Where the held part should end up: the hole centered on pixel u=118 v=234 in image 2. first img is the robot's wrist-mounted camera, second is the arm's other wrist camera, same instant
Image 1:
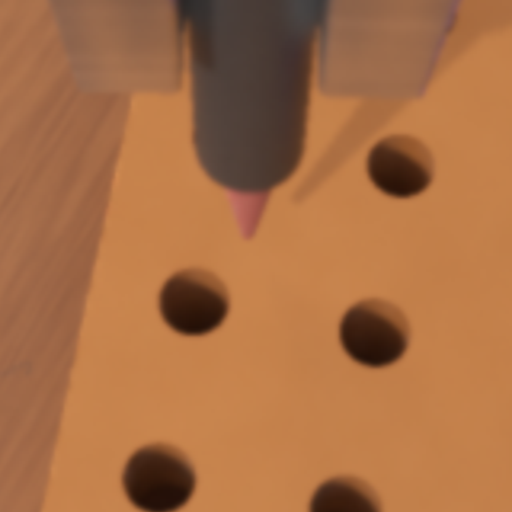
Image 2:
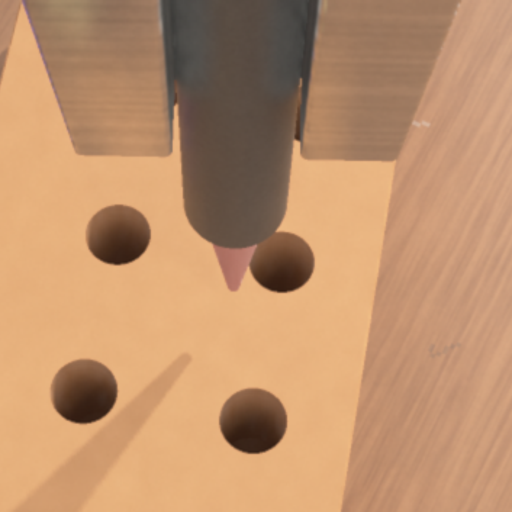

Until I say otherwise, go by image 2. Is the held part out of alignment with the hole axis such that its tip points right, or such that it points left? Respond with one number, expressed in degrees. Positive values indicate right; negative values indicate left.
0
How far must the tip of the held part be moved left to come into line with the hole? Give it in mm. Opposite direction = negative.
14.0
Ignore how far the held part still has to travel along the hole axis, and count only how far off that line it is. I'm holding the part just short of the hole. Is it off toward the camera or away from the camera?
It's off toward the camera.
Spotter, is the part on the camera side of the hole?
Yes
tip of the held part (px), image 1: (247, 233)
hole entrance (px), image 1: (374, 332)
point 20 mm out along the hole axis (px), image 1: (390, 277)
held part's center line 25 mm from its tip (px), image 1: (249, 145)
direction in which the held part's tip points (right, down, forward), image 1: [0.01, 0.32, 0.95]
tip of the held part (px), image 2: (233, 286)
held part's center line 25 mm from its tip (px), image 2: (235, 203)
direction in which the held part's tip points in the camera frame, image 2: [0.01, 0.32, 0.95]
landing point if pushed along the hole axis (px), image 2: (233, 305)
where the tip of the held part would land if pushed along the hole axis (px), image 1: (247, 254)
